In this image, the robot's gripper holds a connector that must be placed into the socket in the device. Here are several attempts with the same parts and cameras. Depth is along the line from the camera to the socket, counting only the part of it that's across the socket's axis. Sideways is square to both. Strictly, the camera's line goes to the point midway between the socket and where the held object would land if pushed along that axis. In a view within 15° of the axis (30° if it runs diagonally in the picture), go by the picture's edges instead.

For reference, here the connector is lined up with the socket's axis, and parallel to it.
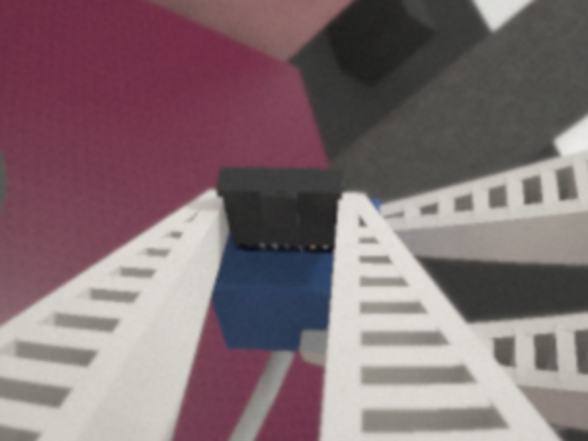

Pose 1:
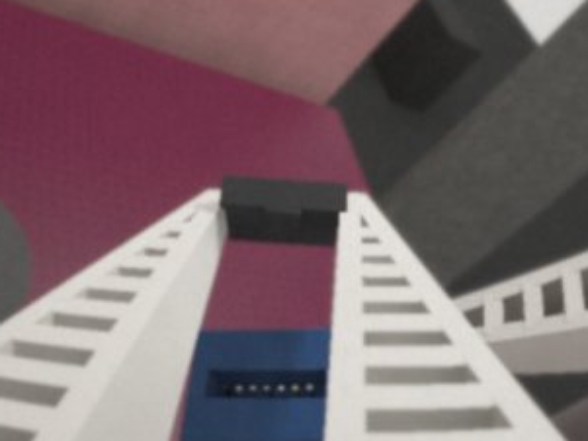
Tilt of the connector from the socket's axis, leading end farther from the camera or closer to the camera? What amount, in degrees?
18° farther
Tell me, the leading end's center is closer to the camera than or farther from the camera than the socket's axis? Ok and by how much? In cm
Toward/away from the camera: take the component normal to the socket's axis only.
2.80 cm farther
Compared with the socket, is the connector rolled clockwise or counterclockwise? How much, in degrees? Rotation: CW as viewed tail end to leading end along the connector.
0°
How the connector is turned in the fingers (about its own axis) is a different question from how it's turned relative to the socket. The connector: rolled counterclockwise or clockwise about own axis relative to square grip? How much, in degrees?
0°
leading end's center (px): [282, 232]
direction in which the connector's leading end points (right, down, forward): [-0.10, 0.58, 0.81]

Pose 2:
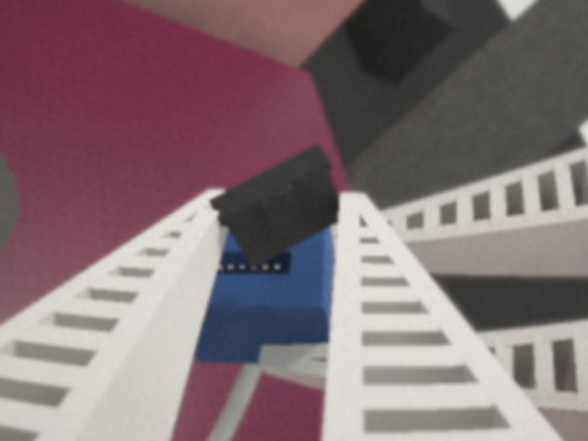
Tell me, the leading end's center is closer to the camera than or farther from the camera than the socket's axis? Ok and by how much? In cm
0.46 cm closer
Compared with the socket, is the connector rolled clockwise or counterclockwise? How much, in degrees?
28° counterclockwise
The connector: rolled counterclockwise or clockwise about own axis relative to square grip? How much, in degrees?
28° counterclockwise
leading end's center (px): [294, 235]
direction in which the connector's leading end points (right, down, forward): [0.21, 0.71, 0.67]

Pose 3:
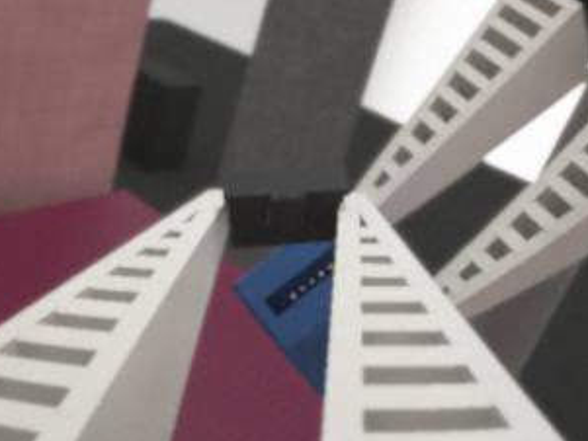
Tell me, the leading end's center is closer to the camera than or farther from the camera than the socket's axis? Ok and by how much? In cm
0.18 cm farther
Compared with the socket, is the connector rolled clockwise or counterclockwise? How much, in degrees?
28° clockwise
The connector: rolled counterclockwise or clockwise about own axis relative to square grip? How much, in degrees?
11° counterclockwise
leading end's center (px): [283, 235]
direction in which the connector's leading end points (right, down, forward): [-0.10, 0.72, 0.69]

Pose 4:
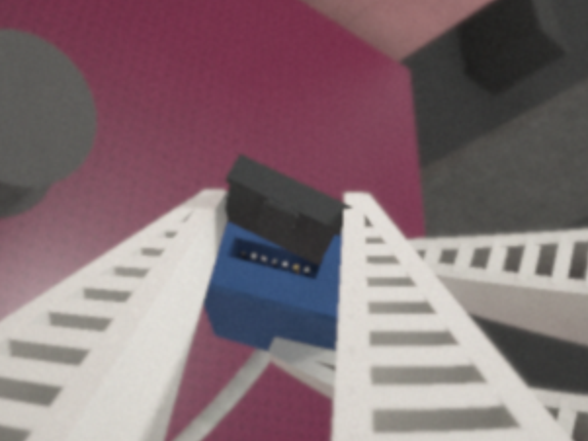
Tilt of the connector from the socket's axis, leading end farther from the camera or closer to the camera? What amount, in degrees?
12° farther
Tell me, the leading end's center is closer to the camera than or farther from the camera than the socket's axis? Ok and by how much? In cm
0.60 cm closer
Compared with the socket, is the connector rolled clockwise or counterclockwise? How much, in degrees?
4° clockwise
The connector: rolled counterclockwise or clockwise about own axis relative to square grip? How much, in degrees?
20° clockwise
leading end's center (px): [275, 232]
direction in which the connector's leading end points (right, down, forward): [-0.24, 0.59, 0.78]

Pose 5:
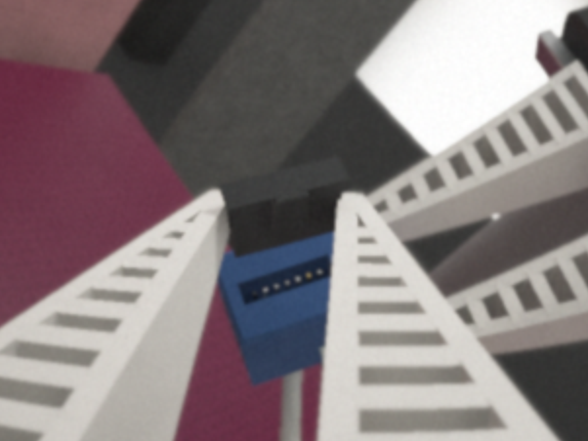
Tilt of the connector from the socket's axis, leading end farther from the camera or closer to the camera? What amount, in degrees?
1° closer
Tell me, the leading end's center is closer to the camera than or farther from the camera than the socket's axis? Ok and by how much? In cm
0.00 cm
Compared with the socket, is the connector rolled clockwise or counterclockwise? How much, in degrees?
1° clockwise
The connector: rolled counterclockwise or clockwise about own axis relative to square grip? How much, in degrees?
23° counterclockwise
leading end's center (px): [282, 235]
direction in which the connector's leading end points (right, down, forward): [-0.10, 0.70, 0.70]

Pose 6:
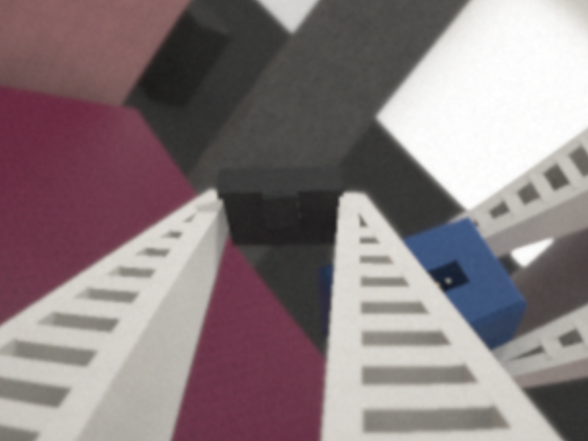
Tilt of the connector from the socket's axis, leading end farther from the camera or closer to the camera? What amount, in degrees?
0°
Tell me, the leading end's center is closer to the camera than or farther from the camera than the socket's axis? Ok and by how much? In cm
1.15 cm farther
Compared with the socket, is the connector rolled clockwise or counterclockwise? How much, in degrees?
20° clockwise
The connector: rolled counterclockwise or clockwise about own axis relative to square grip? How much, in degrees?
4° counterclockwise
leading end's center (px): [286, 235]
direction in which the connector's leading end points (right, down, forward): [0.00, 0.73, 0.68]
